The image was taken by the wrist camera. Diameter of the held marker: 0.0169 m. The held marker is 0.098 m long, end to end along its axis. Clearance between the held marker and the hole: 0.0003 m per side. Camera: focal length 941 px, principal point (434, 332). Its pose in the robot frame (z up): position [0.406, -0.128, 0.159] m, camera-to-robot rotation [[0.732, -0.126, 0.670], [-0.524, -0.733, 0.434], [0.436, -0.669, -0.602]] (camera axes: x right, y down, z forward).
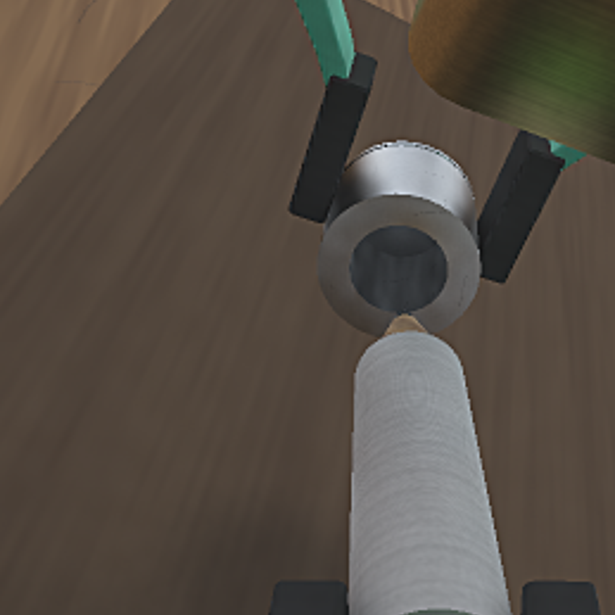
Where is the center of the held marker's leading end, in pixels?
(403, 313)
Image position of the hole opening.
(398, 270)
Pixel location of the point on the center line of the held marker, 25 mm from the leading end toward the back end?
(408, 376)
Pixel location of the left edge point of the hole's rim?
(349, 266)
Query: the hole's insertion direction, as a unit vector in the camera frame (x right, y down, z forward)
[0.00, -0.52, 0.85]
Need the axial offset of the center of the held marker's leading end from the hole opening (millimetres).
1.1
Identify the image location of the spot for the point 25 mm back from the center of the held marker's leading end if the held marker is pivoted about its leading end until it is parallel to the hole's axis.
(398, 392)
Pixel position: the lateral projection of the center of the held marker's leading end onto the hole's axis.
(398, 273)
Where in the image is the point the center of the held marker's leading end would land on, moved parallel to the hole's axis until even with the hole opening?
(403, 310)
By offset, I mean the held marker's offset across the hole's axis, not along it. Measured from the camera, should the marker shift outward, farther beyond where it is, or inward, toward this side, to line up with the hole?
Inward
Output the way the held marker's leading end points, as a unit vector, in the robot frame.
[0.61, 0.73, -0.30]
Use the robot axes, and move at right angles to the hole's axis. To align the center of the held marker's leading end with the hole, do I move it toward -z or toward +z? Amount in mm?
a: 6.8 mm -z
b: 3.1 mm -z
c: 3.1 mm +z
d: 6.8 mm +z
d
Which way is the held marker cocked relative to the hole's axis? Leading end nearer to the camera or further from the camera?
further
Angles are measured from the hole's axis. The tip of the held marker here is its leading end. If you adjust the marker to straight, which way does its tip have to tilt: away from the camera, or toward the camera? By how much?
Toward the camera, 7 degrees
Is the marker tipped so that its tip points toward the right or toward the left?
Its tip points toward the left.
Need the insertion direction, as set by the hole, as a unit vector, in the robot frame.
[0.64, 0.75, -0.17]
